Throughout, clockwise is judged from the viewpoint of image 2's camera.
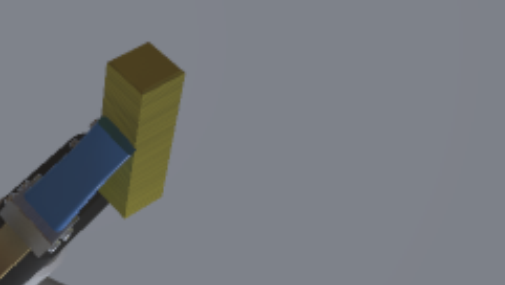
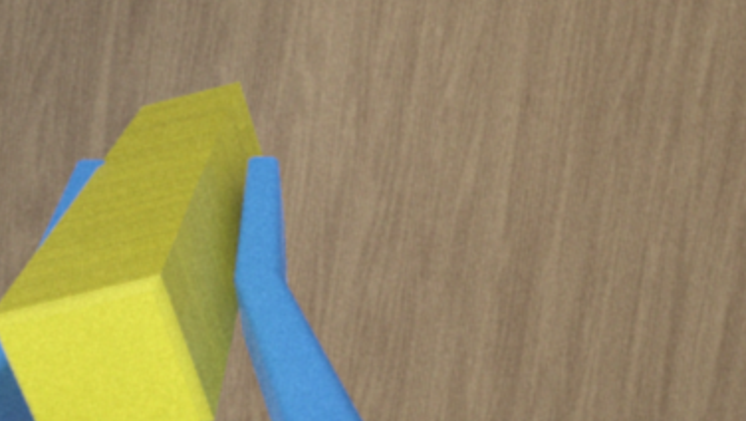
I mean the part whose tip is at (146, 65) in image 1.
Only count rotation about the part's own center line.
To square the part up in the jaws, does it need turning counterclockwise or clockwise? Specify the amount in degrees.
Clockwise, 14 degrees
